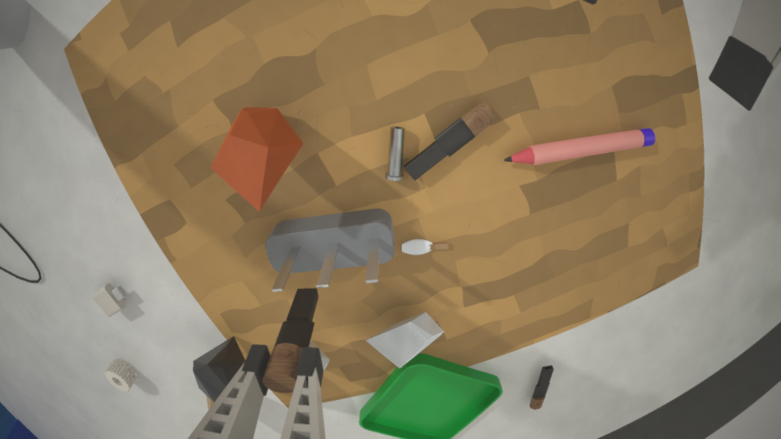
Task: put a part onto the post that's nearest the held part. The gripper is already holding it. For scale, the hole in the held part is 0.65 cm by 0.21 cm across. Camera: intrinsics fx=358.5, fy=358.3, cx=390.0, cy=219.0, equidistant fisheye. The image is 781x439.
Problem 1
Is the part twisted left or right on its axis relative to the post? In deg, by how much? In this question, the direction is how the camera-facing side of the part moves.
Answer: right, 5°
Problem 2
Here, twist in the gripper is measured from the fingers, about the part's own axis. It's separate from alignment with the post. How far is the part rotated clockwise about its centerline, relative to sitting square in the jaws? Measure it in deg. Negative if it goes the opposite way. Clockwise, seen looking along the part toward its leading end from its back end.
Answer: -2
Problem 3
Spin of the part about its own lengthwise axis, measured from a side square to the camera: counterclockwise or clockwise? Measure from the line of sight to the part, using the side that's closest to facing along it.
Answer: counterclockwise
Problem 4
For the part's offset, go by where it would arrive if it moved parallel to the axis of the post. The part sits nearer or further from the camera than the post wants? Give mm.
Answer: Further, 5.3 mm.
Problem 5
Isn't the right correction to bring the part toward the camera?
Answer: Yes
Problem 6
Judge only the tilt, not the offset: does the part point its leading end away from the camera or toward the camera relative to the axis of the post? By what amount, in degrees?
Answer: away, 3°
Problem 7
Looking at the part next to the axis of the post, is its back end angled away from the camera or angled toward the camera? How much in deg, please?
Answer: toward, 3°
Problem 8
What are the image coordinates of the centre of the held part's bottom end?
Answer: (308, 292)
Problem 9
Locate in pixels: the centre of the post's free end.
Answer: (322, 286)
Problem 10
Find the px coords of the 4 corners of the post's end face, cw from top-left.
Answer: (316, 286), (328, 284), (329, 287), (317, 288)
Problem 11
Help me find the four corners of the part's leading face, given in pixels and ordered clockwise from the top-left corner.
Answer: (297, 288), (317, 287), (318, 297), (299, 297)
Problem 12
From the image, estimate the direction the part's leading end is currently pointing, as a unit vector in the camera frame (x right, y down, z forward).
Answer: [-0.02, -0.38, 0.93]
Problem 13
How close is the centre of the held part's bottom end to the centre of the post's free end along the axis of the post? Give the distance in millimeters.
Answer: 1.2 mm
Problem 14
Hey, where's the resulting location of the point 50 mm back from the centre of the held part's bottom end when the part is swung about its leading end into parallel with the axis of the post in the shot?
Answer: (286, 368)
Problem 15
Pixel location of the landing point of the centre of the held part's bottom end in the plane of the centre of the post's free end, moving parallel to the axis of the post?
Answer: (308, 291)
